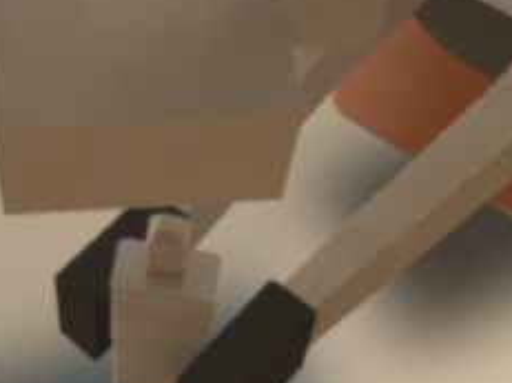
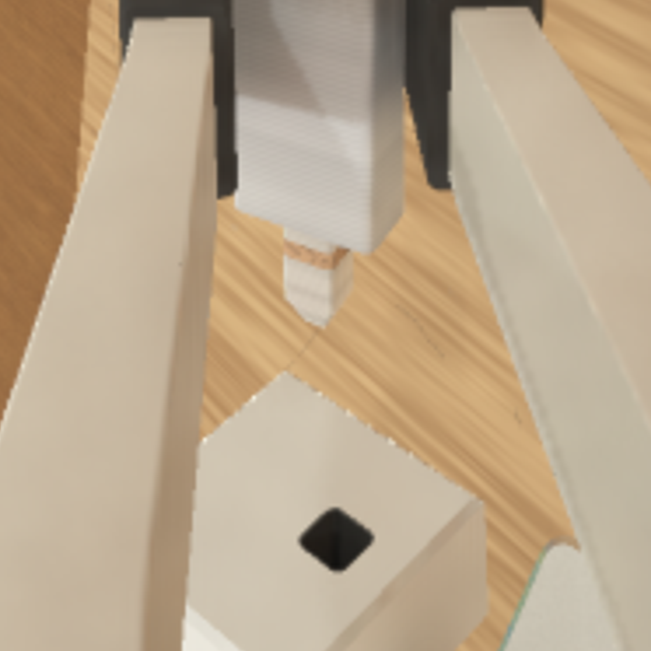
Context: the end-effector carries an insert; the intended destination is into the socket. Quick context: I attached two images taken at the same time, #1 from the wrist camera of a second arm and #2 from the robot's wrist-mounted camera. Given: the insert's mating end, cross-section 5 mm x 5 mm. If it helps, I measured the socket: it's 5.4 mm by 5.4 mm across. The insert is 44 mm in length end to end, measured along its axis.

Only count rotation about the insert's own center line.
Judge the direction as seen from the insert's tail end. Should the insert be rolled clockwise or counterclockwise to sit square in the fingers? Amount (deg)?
counterclockwise, 32 degrees

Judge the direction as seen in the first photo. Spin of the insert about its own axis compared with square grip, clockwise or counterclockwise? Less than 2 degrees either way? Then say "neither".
counterclockwise

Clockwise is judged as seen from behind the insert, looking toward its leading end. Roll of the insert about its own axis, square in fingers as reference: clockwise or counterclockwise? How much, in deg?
clockwise, 32 degrees
